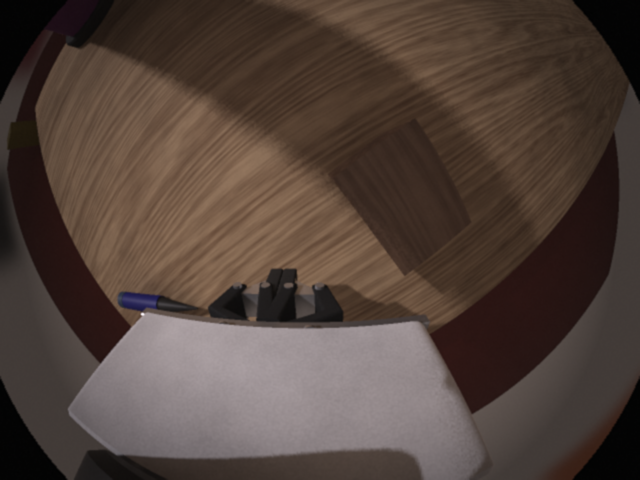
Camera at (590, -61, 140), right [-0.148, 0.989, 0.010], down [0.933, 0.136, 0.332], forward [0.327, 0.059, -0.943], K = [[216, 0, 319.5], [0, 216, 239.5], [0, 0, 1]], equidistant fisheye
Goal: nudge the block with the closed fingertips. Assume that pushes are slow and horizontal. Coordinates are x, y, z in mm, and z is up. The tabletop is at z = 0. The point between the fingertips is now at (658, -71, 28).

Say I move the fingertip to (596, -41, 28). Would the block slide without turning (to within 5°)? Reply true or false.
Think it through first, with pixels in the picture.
The push goes from (284, 281) to (353, 184).
In the picture, it goes mostly up.
The center of mass is at (395, 194).
The push's line passes left of the center of mass.
Pushing up, left of the center of mass, turns it clockwise.
Answer: false
